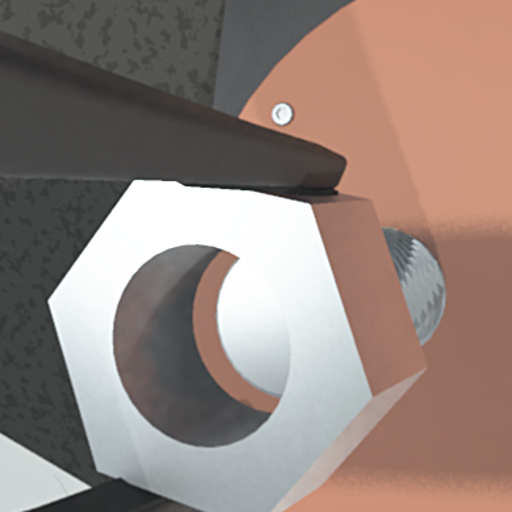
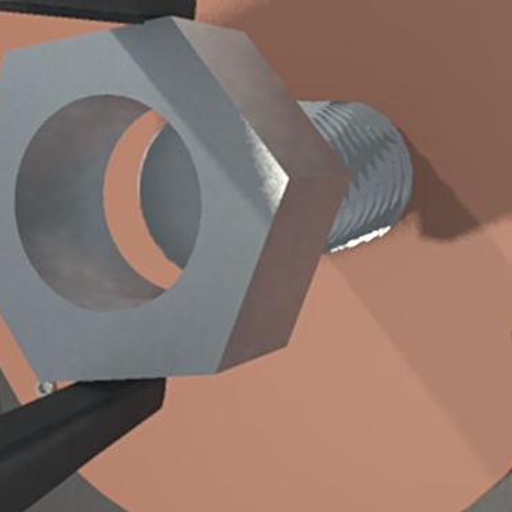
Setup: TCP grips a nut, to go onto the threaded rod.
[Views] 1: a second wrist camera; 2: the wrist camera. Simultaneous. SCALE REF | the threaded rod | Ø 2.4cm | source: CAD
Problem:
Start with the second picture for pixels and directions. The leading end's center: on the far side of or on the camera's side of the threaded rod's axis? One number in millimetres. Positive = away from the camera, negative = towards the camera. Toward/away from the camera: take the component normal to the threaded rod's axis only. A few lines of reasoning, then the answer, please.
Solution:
The second picture: leading end at (185, 196), threaded rod at (209, 192)
The first picture: leading end at (271, 323), threaded rod at (288, 318)
Let g be the gap along the axis, d the offset away from the second picture's camera, and s the offset downward in the second picture
s ≈ 0.0 mm
In the second picture it looks 3.1 mm out along the axis: 0.48 g + 0.88 d = 3.1
In the first picture it looks 2.5 mm out along the axis: 0.37 g - 0.83 d - 0.42 s = 2.5
Solving: g = 6.6 mm, d = -0.1 mm
Answer: -0.1
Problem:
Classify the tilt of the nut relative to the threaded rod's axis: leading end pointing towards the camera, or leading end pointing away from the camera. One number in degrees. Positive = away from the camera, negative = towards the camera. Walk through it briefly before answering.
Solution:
Leading end at (185, 196)
20 mm back along its center line: (105, 202)
If it were straight, that would be at (98, 210)
The difference has a component of 8.2 px towards the camera
At about 7.41 px/mm, that's 8.2 / 7.41 = 1.1 mm
Its back end leans asin(1.1 / 20) = 3° that way, so its leading end points away from the camera
Answer: 3
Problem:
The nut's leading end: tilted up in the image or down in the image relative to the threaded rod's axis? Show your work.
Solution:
Leading end at (185, 196)
20 mm back along its center line: (105, 202)
If it were straight, that would be at (98, 210)
The difference has a component of 6.5 px up in the image
At about 8.98 px/mm, that's 6.5 / 8.98 = 0.7 mm
Its back end leans asin(0.7 / 20) = 2° that way, so its leading end points down in the image
Answer: down
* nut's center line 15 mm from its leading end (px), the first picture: (218, 338)
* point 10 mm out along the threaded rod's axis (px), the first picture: (261, 326)
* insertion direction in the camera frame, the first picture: [0.42, 0.01, 0.91]
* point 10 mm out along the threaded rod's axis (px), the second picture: (171, 198)
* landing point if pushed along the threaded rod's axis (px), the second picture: (210, 192)
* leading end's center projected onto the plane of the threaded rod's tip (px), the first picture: (288, 318)
